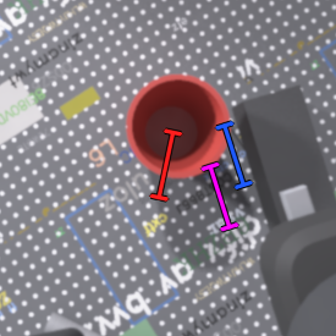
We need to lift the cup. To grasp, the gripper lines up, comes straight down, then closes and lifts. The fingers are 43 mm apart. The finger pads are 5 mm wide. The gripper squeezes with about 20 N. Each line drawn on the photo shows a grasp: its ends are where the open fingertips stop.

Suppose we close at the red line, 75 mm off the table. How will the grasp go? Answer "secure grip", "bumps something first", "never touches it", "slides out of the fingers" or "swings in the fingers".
secure grip
